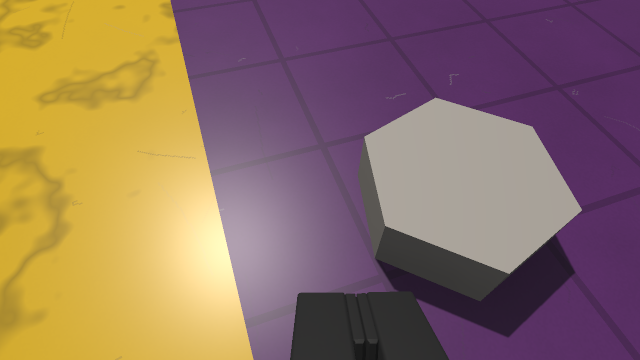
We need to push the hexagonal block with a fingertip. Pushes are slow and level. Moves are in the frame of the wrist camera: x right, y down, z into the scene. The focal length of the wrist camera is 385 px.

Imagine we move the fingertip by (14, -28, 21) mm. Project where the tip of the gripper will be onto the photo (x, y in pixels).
(397, 197)

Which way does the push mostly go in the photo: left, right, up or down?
up

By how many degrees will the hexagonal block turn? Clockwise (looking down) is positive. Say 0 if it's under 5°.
13

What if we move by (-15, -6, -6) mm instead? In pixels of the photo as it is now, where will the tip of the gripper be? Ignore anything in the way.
(278, 318)
